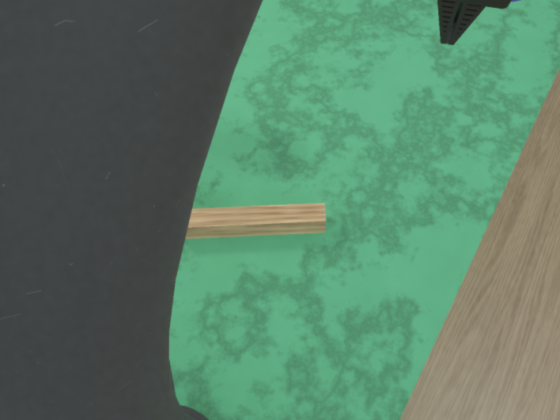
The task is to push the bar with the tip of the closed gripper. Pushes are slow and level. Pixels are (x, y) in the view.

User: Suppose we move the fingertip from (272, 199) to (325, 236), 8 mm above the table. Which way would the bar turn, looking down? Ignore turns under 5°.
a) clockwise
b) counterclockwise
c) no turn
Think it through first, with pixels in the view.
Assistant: In the view, it goes mostly right.
The center of mass is at (252, 221).
The push's line passes above the center of mass.
Pushing right, above the center of mass, turns it clockwise.
Answer: a
